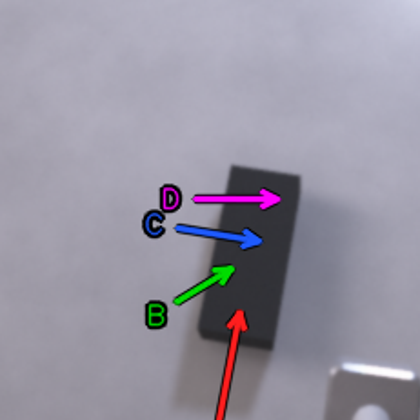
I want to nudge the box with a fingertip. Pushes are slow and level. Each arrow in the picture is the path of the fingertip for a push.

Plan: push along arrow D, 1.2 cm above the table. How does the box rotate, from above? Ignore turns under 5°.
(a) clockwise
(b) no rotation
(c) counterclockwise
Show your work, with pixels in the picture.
The push goes from [195, 199] to [277, 199].
In the picture, it goes mostly right.
The center of mass is at [251, 256].
The push's line passes above the center of mass.
Pushing right, above the center of mass, turns it clockwise.
Answer: a
